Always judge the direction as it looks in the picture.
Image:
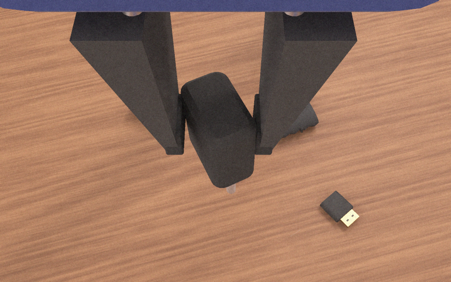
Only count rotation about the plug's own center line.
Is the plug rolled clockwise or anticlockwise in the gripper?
Anticlockwise
